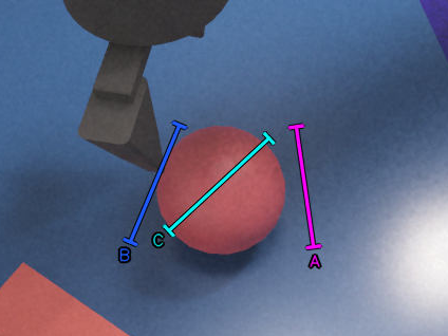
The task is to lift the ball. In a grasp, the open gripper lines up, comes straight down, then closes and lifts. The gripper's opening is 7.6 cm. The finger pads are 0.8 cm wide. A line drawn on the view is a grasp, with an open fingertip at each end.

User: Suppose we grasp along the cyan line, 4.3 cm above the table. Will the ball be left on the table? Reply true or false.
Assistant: false
